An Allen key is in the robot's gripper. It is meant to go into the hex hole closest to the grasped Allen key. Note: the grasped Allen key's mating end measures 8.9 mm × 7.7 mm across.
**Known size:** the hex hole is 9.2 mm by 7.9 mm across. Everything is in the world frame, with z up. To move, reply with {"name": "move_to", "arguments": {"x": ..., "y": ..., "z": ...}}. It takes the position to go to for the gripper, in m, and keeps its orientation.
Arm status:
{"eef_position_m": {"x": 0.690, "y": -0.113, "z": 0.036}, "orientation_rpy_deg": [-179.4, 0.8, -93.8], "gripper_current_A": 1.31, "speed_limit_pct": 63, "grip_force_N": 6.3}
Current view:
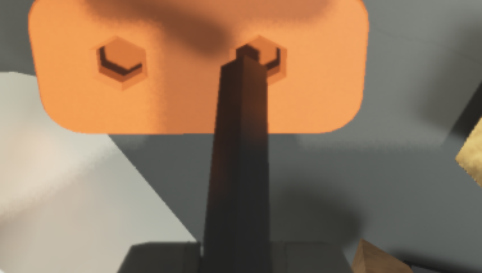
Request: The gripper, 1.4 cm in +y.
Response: {"name": "move_to", "arguments": {"x": 0.690, "y": -0.099, "z": 0.036}}
